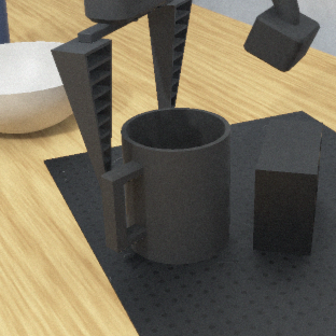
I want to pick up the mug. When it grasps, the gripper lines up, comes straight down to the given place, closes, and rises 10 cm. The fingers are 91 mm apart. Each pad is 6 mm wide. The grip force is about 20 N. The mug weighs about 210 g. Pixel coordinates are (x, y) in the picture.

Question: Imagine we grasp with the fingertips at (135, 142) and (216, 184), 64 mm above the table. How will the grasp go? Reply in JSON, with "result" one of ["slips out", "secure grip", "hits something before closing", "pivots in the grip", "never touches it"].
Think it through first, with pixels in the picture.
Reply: Way in: clear.
The fingers overlap it by 25 mm from their tips.
Width at the pads: 76 mm
Once gripped, the pads press on it head-on.
Weight: about 210 g
Center of mass: (171, 194), 2 mm horizontally from the middle of where it's gripped
The pads can hold that.
Answer: {"result": "secure grip"}
